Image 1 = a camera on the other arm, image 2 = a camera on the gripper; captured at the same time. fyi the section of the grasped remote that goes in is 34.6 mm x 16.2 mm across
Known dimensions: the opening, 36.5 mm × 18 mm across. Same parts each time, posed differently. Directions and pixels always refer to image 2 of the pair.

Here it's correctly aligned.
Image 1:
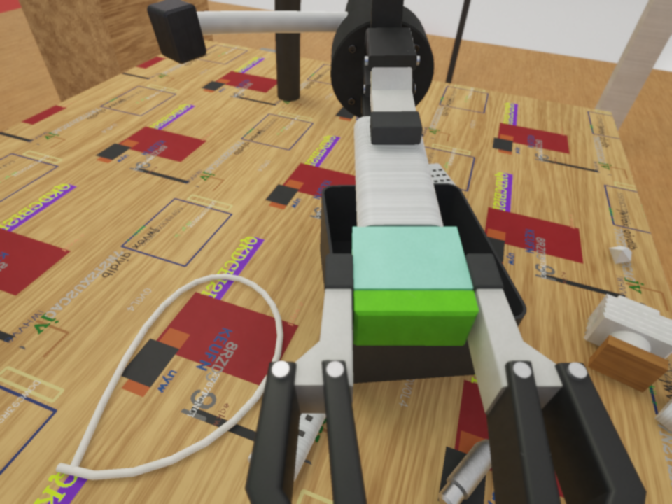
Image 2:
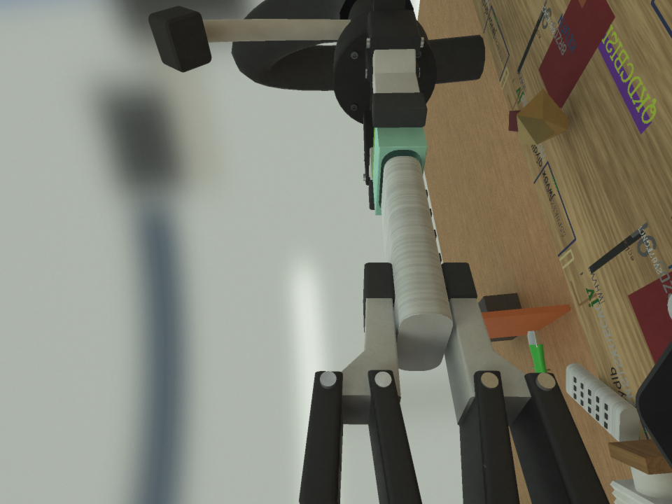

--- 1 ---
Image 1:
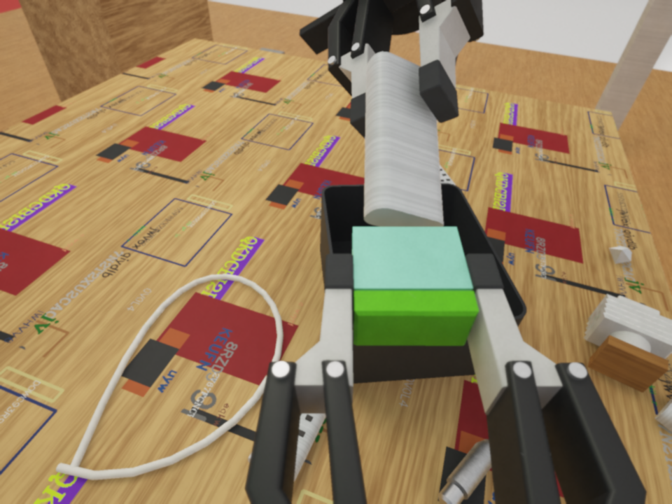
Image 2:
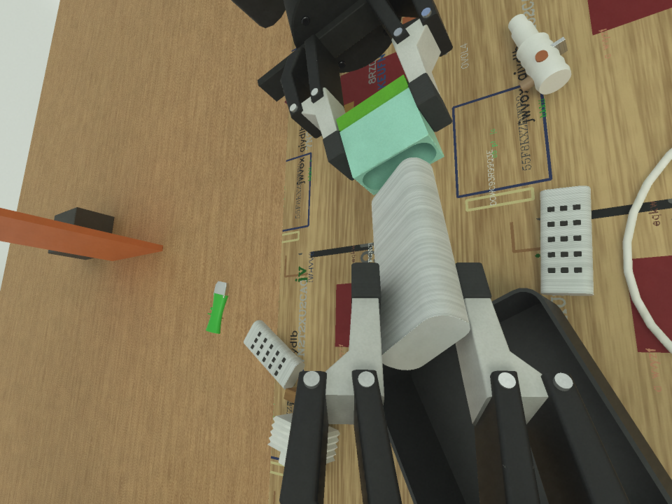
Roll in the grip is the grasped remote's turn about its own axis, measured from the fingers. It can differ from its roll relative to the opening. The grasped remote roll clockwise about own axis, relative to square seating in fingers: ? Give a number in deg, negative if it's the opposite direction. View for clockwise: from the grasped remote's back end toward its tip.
29
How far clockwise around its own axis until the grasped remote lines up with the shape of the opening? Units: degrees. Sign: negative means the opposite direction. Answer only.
27
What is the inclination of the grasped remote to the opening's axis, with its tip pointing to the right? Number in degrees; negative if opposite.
7
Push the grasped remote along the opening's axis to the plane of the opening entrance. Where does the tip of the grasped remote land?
(394, 168)

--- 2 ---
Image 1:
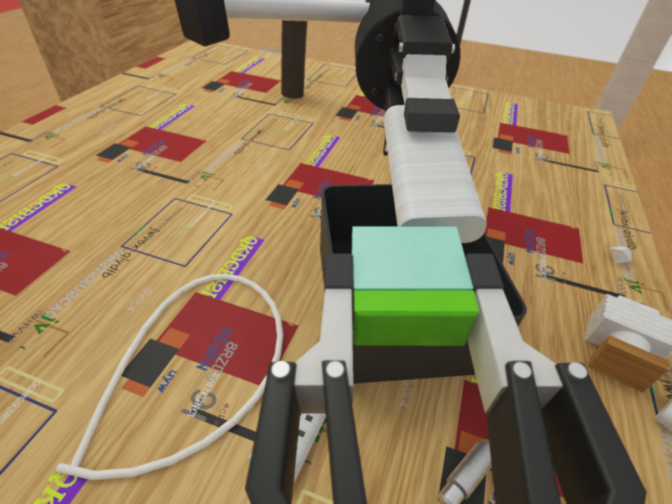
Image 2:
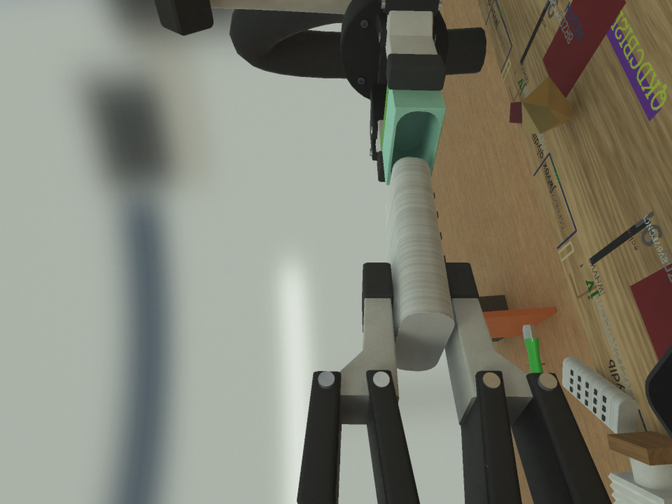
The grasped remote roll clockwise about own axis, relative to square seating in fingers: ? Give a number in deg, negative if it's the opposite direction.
5
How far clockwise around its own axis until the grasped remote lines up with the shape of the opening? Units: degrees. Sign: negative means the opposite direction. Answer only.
-2
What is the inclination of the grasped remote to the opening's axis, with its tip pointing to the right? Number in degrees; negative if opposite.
2
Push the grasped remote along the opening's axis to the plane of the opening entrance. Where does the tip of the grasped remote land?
(405, 181)

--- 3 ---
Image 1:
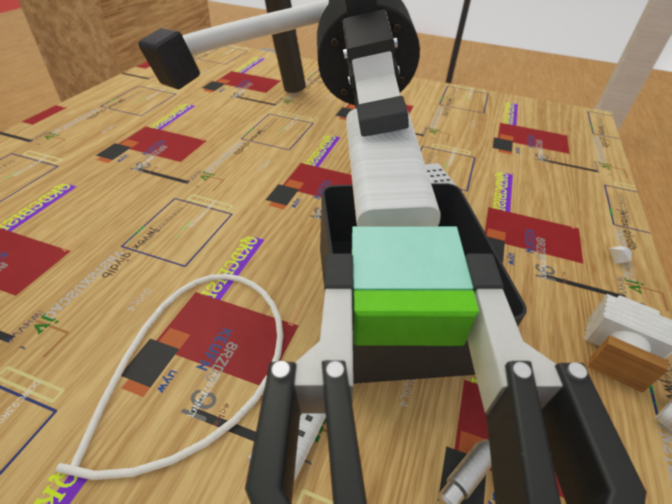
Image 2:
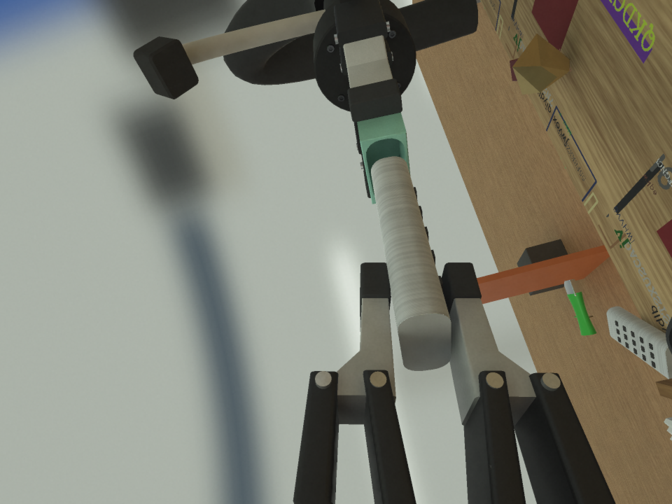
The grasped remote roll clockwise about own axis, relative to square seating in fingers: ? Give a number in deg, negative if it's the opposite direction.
-10
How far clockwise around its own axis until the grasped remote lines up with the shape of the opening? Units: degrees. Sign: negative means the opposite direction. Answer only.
-1
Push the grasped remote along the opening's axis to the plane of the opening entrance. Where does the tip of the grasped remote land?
(387, 171)
